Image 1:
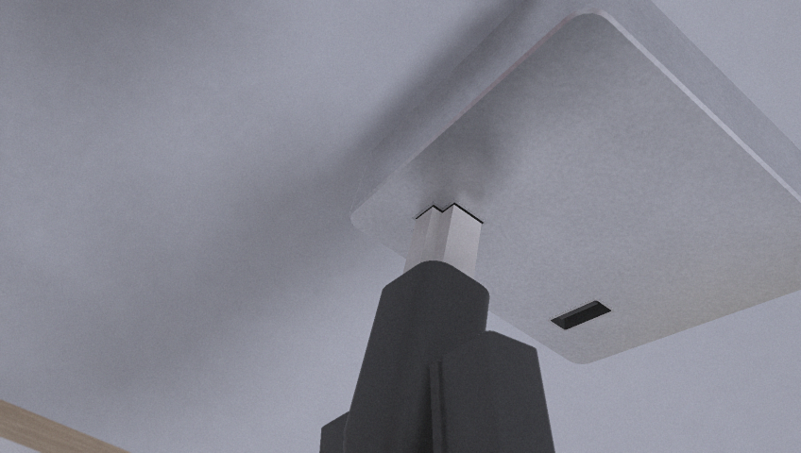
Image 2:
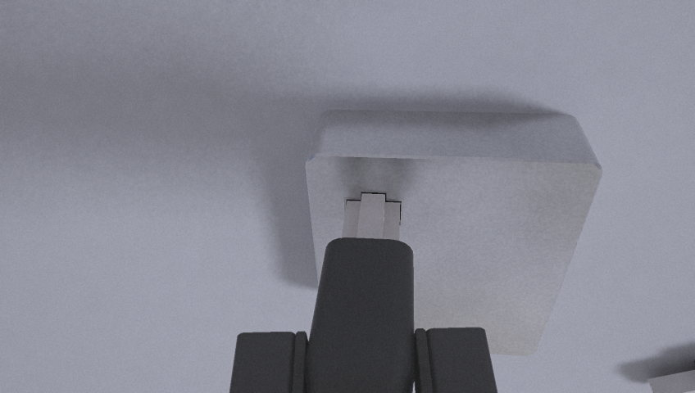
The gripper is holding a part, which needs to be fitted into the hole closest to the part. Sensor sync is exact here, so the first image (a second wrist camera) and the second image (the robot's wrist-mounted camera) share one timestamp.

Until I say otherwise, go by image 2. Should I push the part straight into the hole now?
Yes. It's lined up and straight, so guide it straight in.
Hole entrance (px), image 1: (448, 227)
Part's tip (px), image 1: (447, 227)
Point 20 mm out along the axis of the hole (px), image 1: (430, 316)
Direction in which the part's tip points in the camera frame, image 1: [0.20, -0.73, 0.65]
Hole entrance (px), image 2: (373, 212)
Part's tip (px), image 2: (373, 212)
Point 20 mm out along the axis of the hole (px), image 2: (367, 280)
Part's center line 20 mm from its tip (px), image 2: (367, 280)
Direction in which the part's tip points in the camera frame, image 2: [0.10, -0.64, 0.77]
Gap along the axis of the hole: 0 mm
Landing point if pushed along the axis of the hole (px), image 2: (373, 211)
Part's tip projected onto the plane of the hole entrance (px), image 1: (447, 227)
